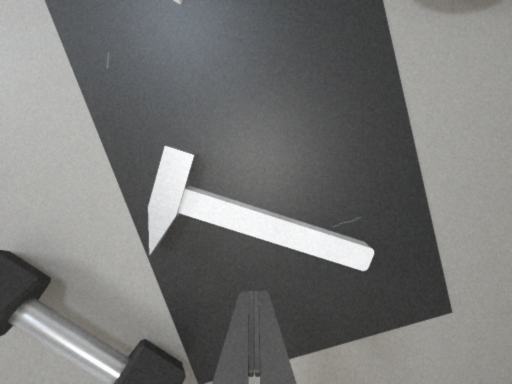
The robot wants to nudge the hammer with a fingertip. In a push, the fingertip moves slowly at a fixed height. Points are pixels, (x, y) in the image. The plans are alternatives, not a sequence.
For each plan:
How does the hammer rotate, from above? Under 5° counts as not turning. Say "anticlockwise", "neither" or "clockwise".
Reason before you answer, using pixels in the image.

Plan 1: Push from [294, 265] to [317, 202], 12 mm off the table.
Center of mass: [182, 195]
Looking along the push, its line passes 112 mm right of the center of mass.
Pushing on the right turns it counterclockwise.
Answer: anticlockwise

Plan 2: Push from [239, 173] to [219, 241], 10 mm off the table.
Center of mass: [182, 195]
Looking along the push, its line passes 41 mm left of the center of mass.
Pushing on the left turns it clockwise.
Answer: clockwise

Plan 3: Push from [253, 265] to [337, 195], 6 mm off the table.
Center of mass: [182, 195]
Looking along the push, its line passes 89 mm right of the center of mass.
Pushing on the right turns it counterclockwise.
Answer: anticlockwise

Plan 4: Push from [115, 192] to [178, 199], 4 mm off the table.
Center of mass: [182, 195]
Looking along the push, its line passes 5 mm right of the center of mass.
Pushing on the right turns it counterclockwise.
Answer: anticlockwise

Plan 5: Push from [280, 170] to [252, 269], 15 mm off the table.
Center of mass: [182, 195]
Looking along the push, its line passes 75 mm left of the center of mass.
Pushing on the left turns it clockwise.
Answer: clockwise

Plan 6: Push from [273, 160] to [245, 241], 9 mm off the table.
Center of mass: [182, 195]
Looking along the push, its line passes 64 mm left of the center of mass.
Pushing on the left turns it clockwise.
Answer: clockwise

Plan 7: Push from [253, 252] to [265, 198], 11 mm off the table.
Center of mass: [182, 195]
Looking along the push, its line passes 70 mm right of the center of mass.
Pushing on the right turns it counterclockwise.
Answer: anticlockwise

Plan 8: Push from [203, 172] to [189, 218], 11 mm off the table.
Center of mass: [182, 195]
Looking along the push, its line passes 11 mm left of the center of mass.
Pushing on the left turns it clockwise.
Answer: clockwise
